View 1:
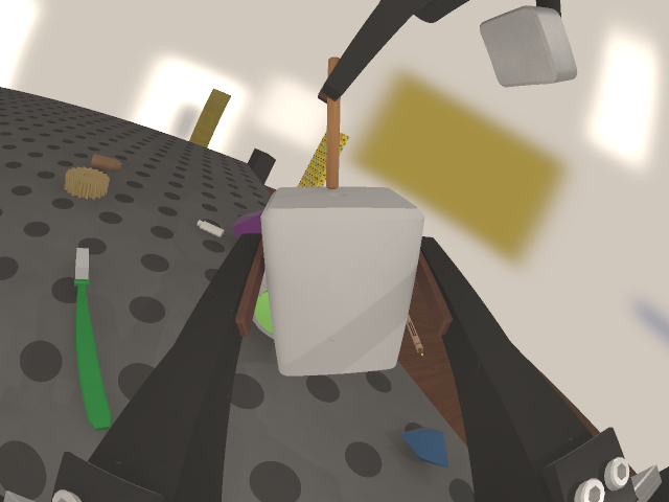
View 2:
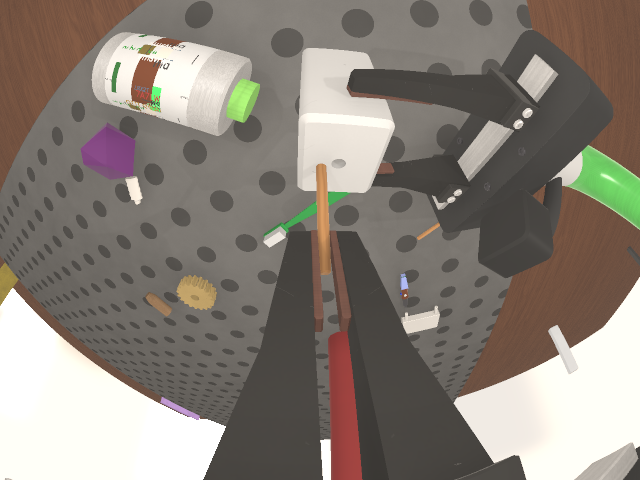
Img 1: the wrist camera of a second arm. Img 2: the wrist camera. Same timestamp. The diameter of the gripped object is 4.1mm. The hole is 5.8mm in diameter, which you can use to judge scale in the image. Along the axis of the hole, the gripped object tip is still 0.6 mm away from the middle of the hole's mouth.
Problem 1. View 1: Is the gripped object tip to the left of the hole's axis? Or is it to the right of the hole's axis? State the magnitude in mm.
1.7 mm left
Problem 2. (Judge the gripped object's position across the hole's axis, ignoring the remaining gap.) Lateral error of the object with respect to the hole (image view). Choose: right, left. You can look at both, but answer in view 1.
Left
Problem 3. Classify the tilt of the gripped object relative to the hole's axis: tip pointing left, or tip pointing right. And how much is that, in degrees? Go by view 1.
0°
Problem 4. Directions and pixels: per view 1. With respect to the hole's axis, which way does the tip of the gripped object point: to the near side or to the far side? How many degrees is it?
0°
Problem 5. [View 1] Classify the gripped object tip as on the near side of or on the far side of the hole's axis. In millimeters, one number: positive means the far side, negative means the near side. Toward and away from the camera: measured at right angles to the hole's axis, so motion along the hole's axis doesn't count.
6.6
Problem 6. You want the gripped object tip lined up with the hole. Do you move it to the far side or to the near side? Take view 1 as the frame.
Near side
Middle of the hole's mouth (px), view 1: (337, 194)
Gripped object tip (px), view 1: (332, 188)
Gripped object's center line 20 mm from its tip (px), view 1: (333, 127)
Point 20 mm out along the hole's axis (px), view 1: (338, 128)
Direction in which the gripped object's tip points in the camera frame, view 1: [-0.02, 0.91, 0.41]
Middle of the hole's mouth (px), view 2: (338, 163)
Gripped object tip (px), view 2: (321, 165)
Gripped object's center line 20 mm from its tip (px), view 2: (322, 209)
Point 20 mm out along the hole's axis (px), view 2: (342, 207)
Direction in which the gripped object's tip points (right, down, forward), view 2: [-0.02, -0.91, 0.41]
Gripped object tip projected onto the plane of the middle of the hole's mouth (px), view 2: (321, 164)
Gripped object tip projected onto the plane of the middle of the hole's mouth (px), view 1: (332, 190)
